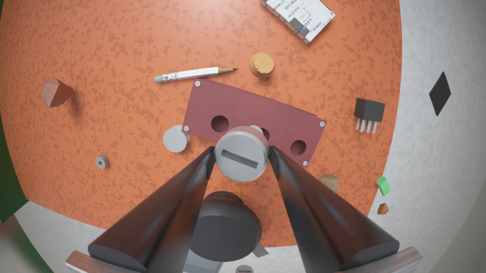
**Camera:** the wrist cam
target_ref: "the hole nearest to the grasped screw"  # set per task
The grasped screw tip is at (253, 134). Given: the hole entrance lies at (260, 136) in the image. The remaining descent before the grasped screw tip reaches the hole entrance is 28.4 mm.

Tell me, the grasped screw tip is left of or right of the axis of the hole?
left

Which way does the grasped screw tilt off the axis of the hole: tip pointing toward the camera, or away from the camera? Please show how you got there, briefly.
Tip at (253, 134)
50 mm back along its center line: (244, 151)
If it were straight, that would be at (257, 154)
The difference has a component of 6.1 px toward the camera
At about 1.22 px/mm, that's 6.1 / 1.22 = 5.0 mm
Its rear end leans asin(5.0 / 50) = 6° that way, so its tip points away from the camera
Final answer: away

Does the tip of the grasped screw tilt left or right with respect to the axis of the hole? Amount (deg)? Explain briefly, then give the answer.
Tip at (253, 134)
50 mm back along its center line: (244, 151)
If it were straight, that would be at (257, 154)
The difference has a component of 12.3 px left
At about 1.32 px/mm, that's 12.3 / 1.32 = 9.3 mm
Its rear end leans asin(9.3 / 50) = 11° that way, so its tip points right
Final answer: right, 11°

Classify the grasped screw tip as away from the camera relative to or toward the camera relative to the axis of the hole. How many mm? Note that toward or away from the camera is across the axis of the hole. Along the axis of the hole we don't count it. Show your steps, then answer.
Tip at (253, 134), hole at (260, 136)
Gap along the axis ≈ 28.4 mm
Pushed straight in, it lands at (252, 127)
Its miss has a component of 11.0 px toward the camera
Scale that way ≈ 0.83 px/mm
Offset = 11.0 / 0.83 = 13.3 mm
Final answer: toward, 13.3 mm
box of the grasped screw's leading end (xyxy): [245, 125, 262, 143]
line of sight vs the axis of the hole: 19°
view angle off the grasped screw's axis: 17°
